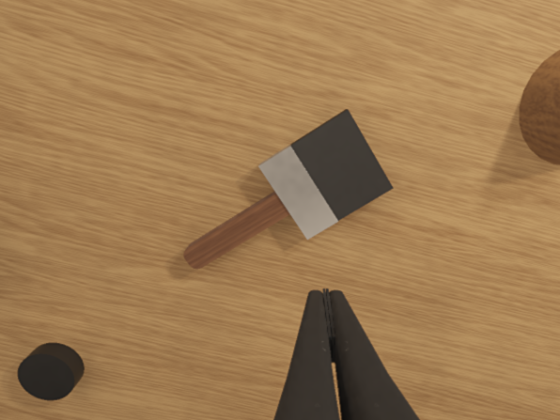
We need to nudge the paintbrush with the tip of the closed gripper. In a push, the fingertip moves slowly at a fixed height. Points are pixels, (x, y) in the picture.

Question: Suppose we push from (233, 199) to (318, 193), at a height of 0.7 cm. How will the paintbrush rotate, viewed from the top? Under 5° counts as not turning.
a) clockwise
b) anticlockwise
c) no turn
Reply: c

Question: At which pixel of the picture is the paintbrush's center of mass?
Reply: (296, 193)

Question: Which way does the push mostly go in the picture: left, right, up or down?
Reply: right
